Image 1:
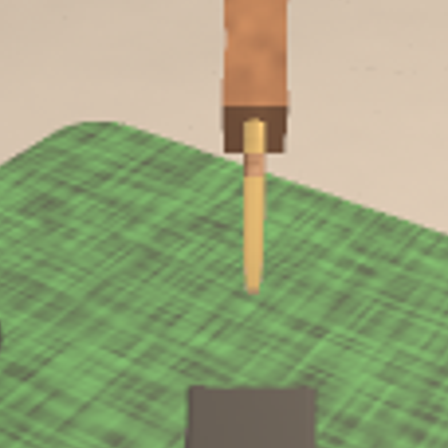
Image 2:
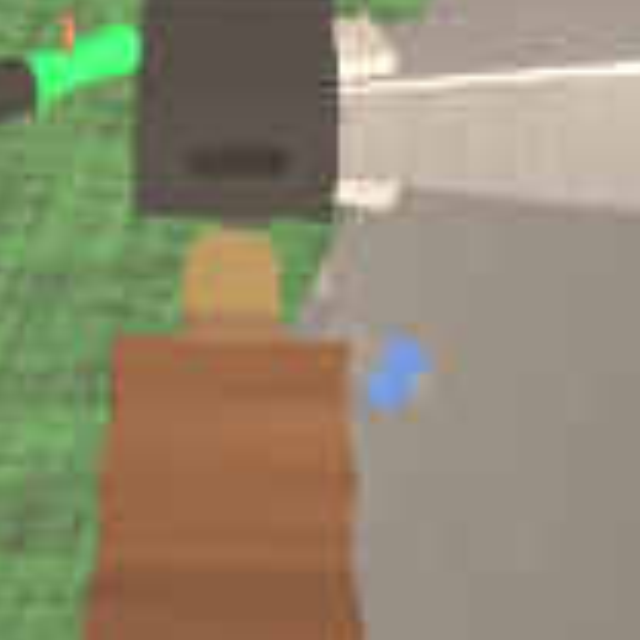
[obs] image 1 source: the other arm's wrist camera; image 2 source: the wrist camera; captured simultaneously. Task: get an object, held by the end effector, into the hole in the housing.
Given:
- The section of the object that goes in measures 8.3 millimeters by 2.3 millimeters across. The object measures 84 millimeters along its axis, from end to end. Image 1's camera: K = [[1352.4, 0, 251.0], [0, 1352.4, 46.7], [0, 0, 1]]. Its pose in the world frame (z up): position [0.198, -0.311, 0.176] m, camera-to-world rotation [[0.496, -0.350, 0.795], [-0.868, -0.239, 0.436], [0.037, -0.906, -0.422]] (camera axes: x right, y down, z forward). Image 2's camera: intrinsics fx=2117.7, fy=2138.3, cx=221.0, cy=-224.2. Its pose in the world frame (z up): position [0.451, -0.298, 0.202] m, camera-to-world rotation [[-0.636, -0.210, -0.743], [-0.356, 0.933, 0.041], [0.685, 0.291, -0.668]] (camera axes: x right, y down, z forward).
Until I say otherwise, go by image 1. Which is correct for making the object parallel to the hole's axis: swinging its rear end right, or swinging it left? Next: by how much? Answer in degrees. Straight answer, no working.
0 deg
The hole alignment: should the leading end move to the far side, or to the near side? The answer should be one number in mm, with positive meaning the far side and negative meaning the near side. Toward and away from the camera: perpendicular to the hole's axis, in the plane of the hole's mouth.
0
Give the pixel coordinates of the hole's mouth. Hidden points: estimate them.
(251, 395)
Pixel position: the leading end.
(252, 291)
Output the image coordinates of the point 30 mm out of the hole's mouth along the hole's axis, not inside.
(254, 120)
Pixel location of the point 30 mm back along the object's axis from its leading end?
(255, 30)
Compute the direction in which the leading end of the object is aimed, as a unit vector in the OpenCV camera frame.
[-0.01, 0.94, -0.33]
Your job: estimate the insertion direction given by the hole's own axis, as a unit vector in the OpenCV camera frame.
[-0.01, 0.94, -0.33]
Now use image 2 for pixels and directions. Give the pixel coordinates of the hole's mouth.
(235, 161)
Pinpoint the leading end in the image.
(233, 234)
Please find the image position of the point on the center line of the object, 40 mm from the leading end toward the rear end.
(224, 588)
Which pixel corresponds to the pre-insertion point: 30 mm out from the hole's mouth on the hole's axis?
(229, 384)
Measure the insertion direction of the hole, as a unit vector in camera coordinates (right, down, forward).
[0.02, -0.42, 0.91]
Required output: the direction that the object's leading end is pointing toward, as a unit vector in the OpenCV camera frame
[0.02, -0.42, 0.91]
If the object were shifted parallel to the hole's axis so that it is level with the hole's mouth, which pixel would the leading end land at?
(235, 161)
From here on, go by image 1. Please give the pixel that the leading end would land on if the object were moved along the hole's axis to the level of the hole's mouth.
(251, 395)
